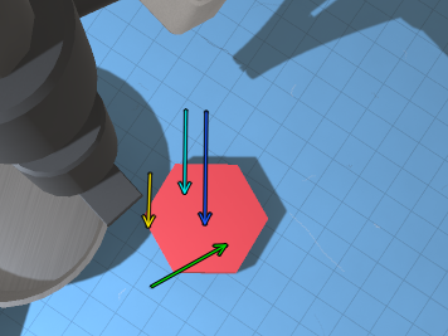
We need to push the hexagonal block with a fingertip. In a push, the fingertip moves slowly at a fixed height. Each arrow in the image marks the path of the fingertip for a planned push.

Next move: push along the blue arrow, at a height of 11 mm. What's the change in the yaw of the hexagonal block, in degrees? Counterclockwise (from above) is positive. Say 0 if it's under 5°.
0
